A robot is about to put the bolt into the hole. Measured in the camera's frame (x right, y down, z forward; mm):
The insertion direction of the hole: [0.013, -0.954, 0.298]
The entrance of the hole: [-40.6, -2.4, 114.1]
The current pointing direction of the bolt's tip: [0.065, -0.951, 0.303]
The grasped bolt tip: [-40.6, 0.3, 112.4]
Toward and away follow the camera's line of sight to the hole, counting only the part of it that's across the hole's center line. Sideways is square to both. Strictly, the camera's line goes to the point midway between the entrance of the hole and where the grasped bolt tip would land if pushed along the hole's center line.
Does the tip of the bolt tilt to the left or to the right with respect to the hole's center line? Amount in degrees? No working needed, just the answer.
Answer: 3° right
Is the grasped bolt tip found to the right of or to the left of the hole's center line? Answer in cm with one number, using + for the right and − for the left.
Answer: 0.0
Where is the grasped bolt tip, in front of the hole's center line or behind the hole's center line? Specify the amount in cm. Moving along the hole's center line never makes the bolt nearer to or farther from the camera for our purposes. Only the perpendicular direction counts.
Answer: 0.1 cm in front
